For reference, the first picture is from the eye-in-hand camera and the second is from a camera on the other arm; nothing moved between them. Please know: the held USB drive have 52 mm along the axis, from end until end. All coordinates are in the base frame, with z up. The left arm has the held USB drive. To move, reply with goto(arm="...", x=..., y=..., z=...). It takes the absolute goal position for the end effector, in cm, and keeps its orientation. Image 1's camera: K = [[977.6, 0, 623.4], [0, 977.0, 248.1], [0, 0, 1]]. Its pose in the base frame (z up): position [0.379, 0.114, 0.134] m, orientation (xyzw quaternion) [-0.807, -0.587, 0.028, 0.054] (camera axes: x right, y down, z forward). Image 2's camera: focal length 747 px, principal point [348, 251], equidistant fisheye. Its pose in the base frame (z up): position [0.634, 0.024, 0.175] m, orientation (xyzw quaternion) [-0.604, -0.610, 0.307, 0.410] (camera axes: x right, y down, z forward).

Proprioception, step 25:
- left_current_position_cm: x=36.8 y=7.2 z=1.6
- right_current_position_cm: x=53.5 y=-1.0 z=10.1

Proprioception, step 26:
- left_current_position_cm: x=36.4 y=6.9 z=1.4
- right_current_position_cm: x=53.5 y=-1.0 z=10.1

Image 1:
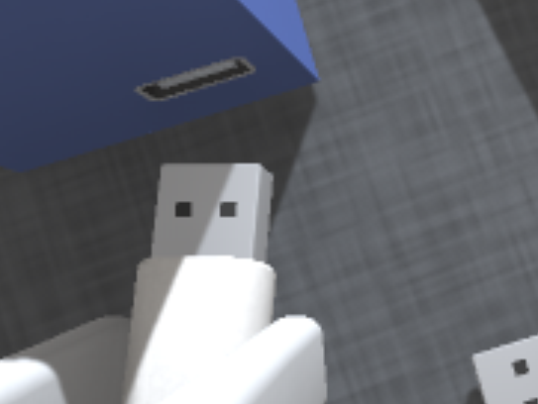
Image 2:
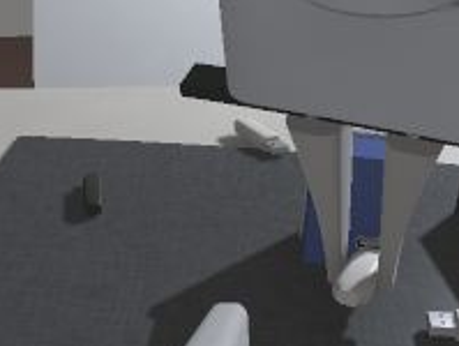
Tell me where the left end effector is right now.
x=36.4 y=6.9 z=1.4
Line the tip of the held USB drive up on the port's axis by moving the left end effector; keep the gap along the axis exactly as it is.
goto(arm="left", x=36.4, y=6.9, z=1.2)
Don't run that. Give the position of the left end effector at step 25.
x=36.8 y=7.2 z=1.6
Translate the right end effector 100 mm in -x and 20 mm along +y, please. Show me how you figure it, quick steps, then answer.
Now at x=53.5 y=-1.0 z=10.1
Move by x=-10.0 y=2.0 z=0.0
x: 53.5 - 10.0 = 43.5
y: -1.0 + 2.0 = 1.0
z: 10.1 + 0.0 = 10.1
Answer: goto(arm="right", x=43.5, y=1.0, z=10.1)
